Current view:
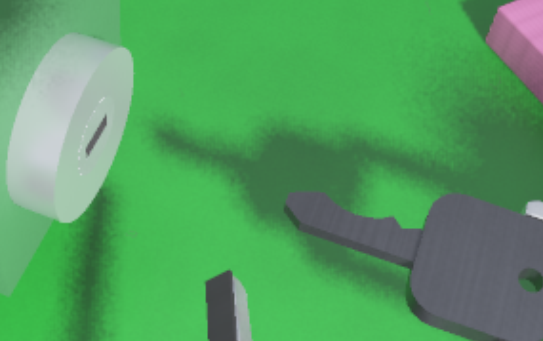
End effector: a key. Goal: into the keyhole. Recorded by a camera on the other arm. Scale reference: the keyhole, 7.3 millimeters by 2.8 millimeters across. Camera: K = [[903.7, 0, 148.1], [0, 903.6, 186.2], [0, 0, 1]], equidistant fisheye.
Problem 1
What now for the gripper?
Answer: It's lined up and straight, so push it straight in.
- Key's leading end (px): (286, 201)
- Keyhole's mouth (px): (96, 135)
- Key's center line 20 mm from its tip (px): (417, 247)
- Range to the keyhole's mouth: 13.6 cm
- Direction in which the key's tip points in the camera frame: [-0.92, -0.32, 0.23]
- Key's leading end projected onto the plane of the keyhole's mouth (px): (96, 135)
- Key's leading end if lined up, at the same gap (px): (286, 202)
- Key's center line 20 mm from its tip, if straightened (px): (417, 247)
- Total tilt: 1°
